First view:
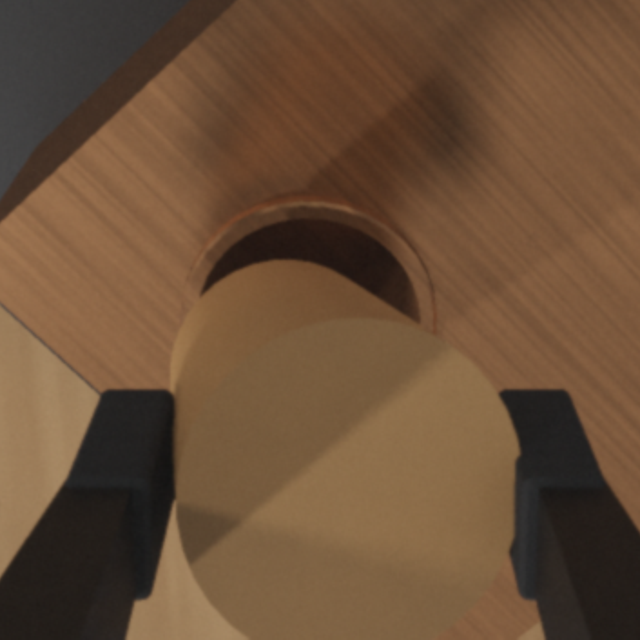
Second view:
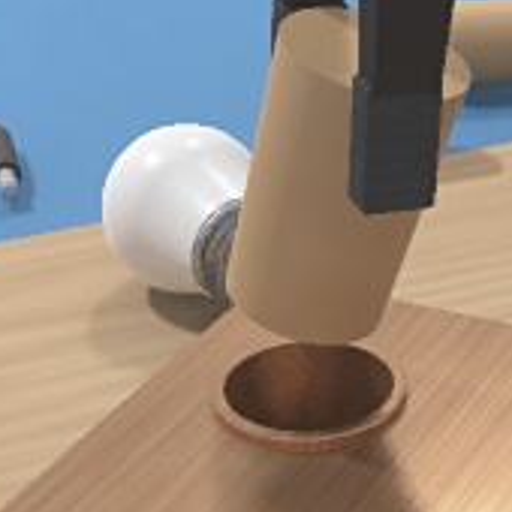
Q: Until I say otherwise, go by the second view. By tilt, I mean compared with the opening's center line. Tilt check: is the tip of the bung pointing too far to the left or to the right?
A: left
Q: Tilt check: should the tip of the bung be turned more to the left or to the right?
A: right
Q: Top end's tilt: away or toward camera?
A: toward
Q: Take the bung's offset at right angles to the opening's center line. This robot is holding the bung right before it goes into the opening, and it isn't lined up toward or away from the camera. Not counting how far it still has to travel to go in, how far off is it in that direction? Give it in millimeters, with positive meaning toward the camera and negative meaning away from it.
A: -2.7 mm
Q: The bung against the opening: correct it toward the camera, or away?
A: toward the camera
